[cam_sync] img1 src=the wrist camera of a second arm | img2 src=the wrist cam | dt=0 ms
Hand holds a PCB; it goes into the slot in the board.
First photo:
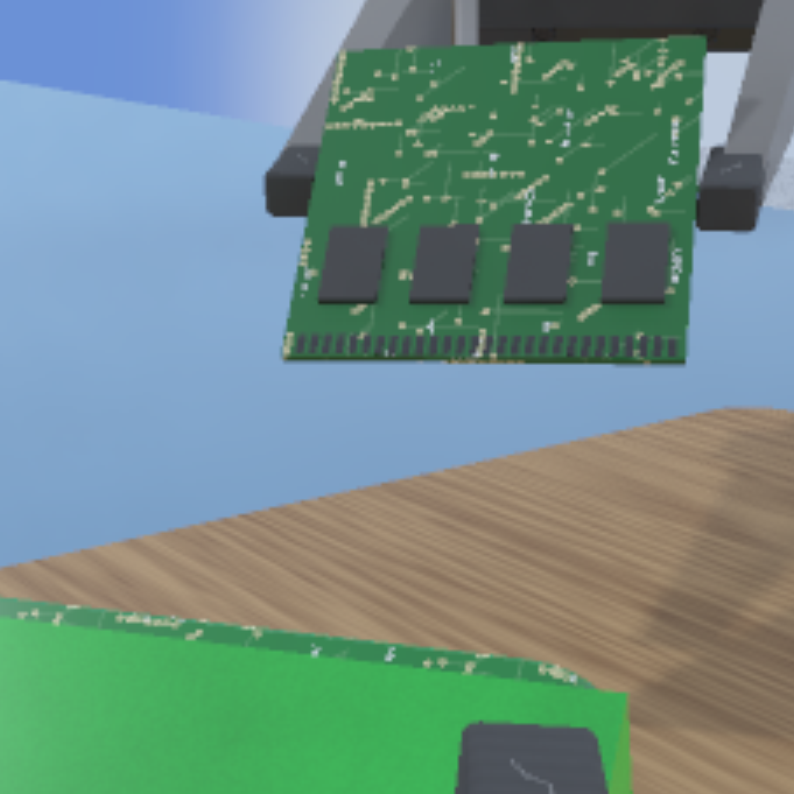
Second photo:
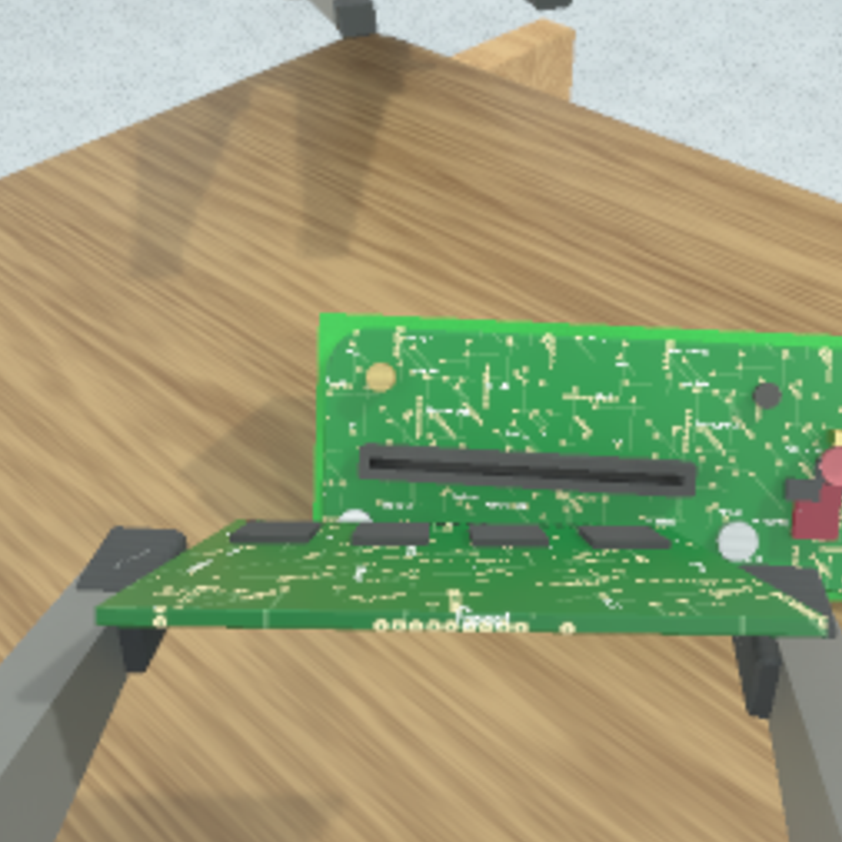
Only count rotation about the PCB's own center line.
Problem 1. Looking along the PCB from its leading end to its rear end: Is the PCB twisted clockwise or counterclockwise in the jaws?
clockwise

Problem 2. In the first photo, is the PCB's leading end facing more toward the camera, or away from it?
toward

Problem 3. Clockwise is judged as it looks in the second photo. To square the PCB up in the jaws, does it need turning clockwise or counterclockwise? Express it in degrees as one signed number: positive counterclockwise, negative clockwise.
-1.9
